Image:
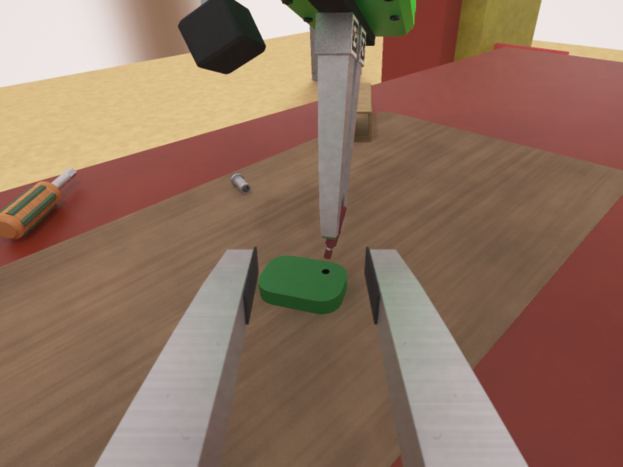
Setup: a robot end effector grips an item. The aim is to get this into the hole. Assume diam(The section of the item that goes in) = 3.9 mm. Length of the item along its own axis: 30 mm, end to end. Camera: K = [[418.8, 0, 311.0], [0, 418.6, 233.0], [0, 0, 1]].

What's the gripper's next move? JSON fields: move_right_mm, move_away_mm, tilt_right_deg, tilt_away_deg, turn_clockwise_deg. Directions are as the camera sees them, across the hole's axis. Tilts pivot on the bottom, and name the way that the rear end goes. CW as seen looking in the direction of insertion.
{"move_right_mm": -1.0, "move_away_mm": -1.6, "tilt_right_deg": -16, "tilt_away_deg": -13, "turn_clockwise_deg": 0}
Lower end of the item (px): (327, 257)
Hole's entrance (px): (325, 271)
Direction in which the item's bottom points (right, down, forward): [-0.23, 0.91, 0.35]
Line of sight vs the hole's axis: 50 degrees
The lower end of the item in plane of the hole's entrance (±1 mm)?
No
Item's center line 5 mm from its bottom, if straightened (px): (326, 250)
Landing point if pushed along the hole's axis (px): (327, 269)
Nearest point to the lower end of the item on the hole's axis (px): (325, 259)
